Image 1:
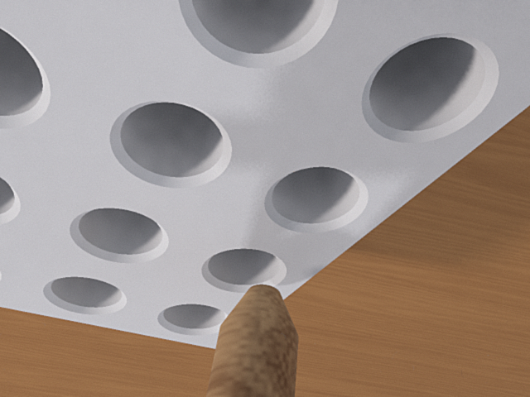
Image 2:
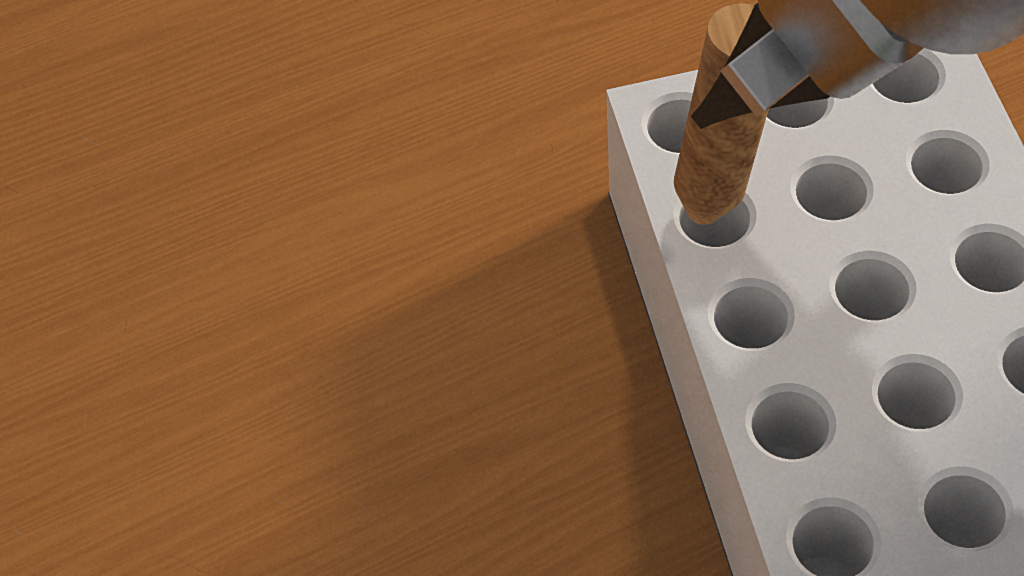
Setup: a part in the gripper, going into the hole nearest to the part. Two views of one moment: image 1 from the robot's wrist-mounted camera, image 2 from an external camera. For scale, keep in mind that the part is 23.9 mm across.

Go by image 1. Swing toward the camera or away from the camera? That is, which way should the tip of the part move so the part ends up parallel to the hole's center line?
Toward
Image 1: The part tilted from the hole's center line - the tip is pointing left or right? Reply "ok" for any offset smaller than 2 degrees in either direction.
Right
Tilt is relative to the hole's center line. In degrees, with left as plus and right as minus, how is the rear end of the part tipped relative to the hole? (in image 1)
+7.6°
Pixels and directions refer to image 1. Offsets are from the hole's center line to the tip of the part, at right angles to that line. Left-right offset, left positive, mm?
-7 mm
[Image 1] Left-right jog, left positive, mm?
7 mm
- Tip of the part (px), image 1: [264, 293]
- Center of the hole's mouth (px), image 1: [244, 272]
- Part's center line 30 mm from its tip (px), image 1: [251, 387]
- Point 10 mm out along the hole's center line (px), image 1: [243, 299]
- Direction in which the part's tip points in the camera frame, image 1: [0.11, -0.73, 0.68]
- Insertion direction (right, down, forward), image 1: [-0.02, -0.76, 0.64]
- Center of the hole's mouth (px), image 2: [714, 214]
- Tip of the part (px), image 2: [702, 212]
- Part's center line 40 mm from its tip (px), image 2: [722, 133]
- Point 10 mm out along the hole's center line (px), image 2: [715, 197]
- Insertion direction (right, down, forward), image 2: [0.07, 0.55, 0.84]
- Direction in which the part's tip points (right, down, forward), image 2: [-0.07, 0.59, 0.81]
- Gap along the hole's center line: 8 mm
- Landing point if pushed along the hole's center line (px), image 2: [702, 226]
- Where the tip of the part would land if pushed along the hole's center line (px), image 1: [263, 271]
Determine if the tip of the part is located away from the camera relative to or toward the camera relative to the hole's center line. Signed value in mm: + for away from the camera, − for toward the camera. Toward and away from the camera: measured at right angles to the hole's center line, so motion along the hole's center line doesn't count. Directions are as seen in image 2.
-5
